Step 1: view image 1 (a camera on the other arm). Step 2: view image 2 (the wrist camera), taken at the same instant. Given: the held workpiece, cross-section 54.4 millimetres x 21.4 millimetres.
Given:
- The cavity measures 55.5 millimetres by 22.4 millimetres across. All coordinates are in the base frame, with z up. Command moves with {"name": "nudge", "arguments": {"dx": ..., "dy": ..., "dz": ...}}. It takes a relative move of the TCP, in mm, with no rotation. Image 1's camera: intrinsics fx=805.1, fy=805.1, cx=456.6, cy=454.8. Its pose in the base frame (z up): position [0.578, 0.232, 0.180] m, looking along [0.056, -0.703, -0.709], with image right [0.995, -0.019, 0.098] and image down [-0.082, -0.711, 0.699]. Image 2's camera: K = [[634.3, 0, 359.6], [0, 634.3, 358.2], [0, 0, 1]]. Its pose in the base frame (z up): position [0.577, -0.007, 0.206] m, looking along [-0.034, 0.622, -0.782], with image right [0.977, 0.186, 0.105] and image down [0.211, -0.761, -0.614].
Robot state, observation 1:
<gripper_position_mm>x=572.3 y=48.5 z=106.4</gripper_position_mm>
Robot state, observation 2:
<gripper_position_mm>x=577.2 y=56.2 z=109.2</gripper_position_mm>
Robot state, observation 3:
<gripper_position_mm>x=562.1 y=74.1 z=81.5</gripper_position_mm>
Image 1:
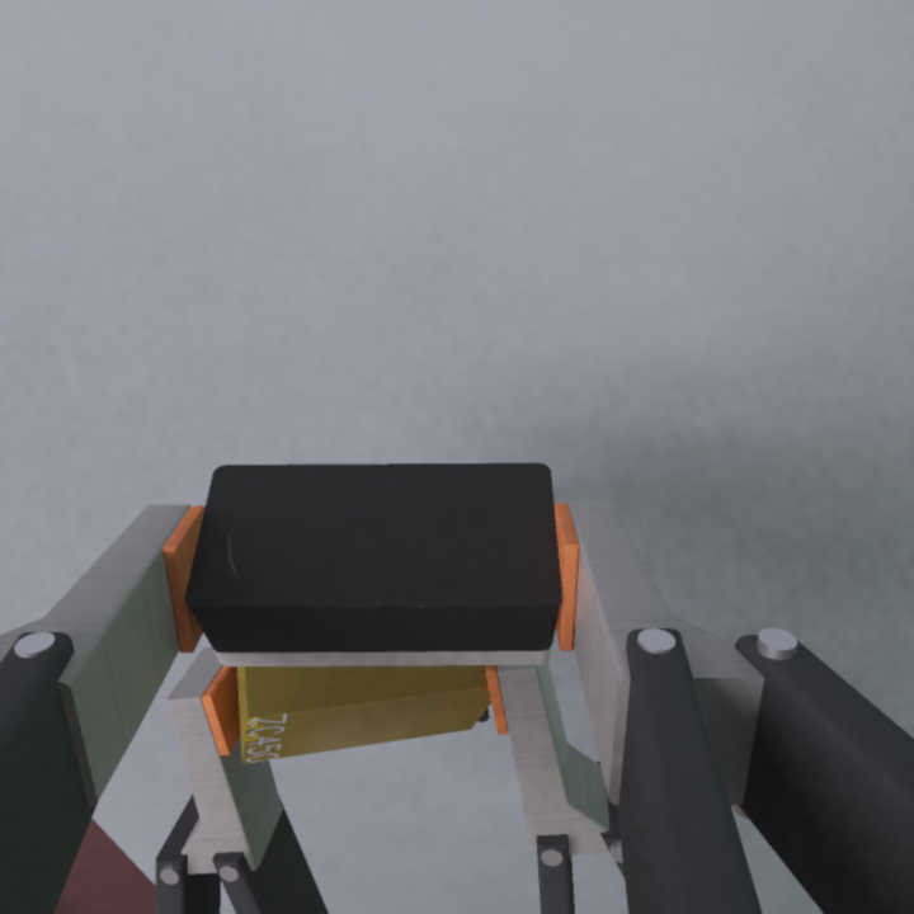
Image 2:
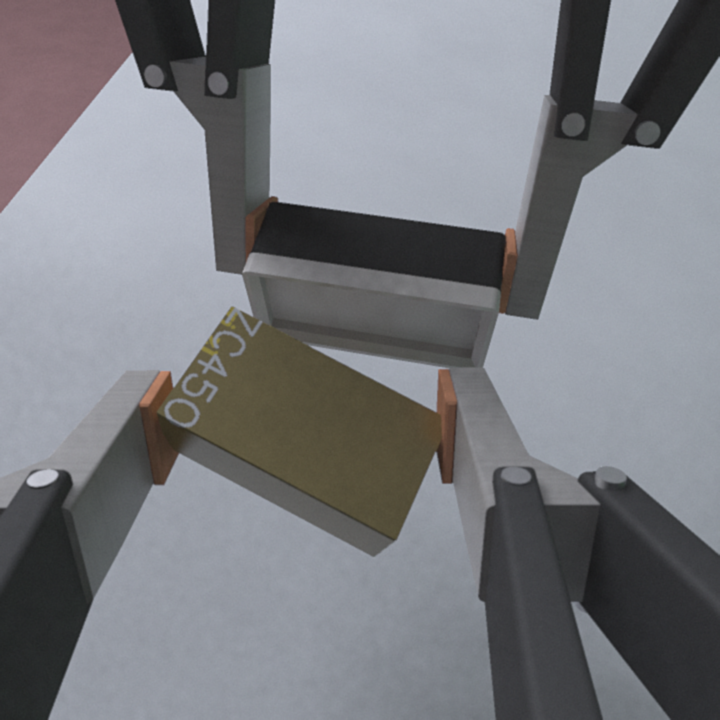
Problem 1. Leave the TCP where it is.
{"name": "nudge", "arguments": {"dx": 0.0, "dy": 0.0, "dz": 0.0}}

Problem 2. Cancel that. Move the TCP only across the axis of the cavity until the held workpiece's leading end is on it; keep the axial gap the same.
{"name": "nudge", "arguments": {"dx": 4.6, "dy": 0.4, "dz": -3.1}}

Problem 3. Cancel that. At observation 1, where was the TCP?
x=572.3 y=48.5 z=106.4
